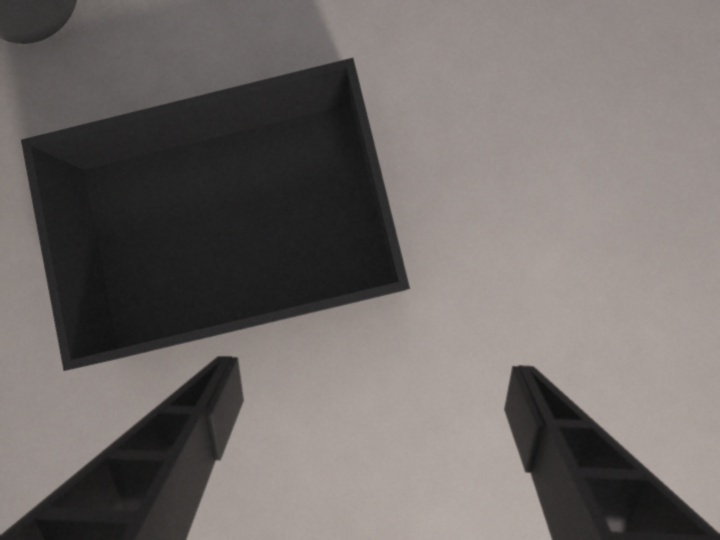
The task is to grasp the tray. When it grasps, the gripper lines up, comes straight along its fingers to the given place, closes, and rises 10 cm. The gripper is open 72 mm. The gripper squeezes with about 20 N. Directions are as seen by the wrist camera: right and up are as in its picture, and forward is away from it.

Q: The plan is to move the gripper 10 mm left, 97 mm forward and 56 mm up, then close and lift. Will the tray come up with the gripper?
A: Yes

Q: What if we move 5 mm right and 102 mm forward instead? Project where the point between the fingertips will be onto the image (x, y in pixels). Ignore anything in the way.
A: (376, 332)

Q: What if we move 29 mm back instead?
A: (377, 417)

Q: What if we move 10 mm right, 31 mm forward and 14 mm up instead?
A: (399, 319)
